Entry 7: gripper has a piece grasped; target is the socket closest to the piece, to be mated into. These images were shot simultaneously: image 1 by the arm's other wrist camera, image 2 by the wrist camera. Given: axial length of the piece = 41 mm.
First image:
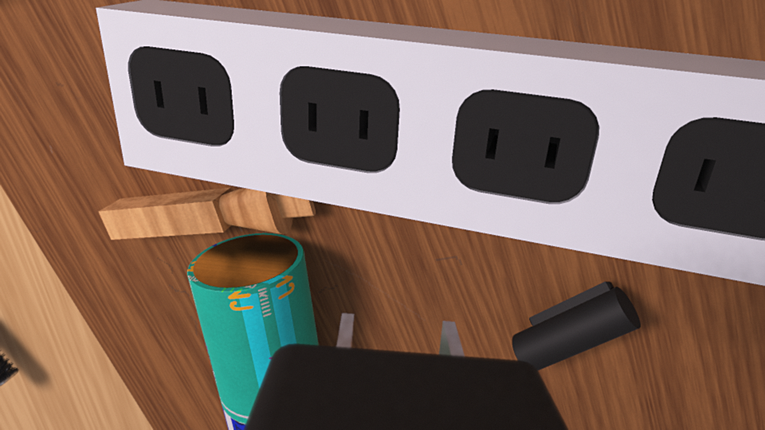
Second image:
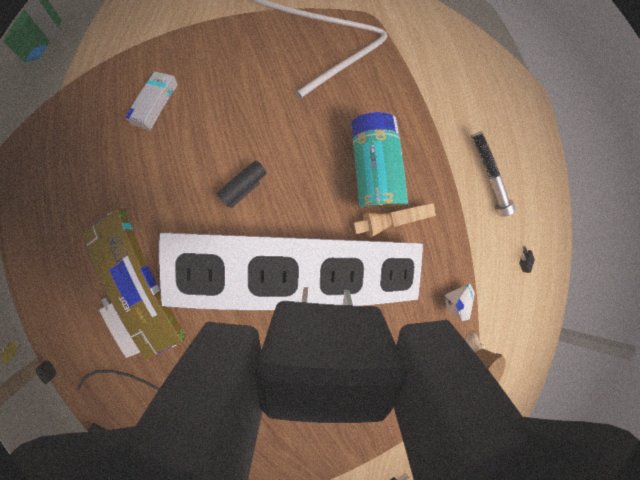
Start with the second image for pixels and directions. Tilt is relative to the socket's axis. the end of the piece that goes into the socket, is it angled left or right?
right
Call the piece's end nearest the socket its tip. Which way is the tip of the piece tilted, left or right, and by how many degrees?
Right, 17 degrees
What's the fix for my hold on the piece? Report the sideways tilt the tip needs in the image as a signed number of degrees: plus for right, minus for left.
-17°
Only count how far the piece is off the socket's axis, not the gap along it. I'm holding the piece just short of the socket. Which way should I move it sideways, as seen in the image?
Left.
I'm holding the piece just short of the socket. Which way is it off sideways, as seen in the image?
Right.
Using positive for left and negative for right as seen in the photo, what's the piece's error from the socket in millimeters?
-9.6 mm
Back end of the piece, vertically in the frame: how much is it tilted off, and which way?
13°, down
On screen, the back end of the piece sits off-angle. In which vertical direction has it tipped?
Down
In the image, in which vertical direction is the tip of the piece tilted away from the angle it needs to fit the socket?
Up
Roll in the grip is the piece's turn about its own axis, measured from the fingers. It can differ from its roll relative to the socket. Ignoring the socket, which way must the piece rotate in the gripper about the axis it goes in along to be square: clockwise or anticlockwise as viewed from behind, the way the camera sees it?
anticlockwise
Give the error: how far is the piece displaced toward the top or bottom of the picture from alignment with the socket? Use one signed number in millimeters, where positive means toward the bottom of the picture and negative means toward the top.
-4.8 mm
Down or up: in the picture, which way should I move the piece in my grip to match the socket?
down
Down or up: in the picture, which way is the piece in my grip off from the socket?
up
